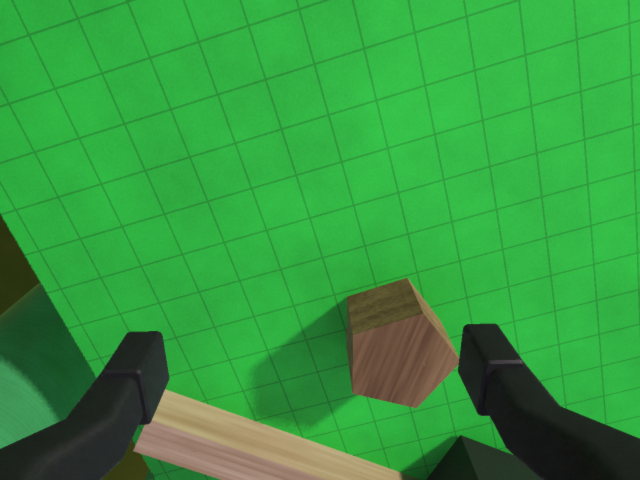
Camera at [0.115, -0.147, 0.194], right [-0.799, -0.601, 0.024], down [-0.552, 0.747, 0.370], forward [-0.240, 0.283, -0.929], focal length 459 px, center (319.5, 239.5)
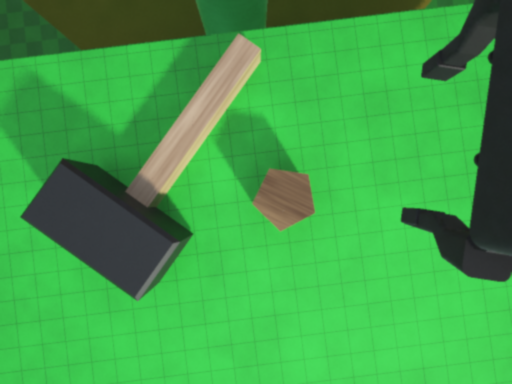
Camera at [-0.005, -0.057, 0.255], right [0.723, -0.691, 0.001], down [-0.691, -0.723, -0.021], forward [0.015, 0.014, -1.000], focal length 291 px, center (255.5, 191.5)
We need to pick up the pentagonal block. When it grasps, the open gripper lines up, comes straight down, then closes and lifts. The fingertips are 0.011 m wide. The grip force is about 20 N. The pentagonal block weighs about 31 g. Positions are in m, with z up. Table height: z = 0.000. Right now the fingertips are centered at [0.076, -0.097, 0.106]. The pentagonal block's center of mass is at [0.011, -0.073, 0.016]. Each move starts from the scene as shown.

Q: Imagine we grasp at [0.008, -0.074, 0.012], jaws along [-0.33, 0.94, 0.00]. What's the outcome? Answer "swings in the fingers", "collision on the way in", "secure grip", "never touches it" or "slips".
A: secure grip

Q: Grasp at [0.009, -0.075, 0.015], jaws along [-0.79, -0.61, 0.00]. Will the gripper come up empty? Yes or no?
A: No

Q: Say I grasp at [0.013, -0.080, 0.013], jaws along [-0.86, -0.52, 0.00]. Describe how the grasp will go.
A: It's held firmly, and lifts cleanly.

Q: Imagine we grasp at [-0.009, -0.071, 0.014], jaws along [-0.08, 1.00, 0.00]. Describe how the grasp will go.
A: It's held firmly, and lifts cleanly.

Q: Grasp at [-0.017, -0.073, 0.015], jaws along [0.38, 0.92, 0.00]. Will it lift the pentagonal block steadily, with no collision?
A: No.

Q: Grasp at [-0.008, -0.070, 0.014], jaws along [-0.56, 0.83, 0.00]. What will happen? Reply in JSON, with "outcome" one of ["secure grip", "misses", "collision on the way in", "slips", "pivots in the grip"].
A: {"outcome": "collision on the way in"}

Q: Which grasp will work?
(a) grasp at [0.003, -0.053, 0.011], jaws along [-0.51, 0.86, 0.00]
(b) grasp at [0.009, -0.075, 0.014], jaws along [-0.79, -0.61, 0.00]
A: (b)

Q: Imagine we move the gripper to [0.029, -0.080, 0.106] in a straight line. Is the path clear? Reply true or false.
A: true

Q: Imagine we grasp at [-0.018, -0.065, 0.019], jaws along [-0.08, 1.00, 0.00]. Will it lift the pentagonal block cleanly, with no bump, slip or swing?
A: No

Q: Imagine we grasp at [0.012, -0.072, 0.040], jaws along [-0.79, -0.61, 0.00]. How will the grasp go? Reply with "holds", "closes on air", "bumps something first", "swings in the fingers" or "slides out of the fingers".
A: closes on air

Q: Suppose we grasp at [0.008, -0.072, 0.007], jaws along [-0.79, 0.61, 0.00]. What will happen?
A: It's held firmly, and lifts cleanly.
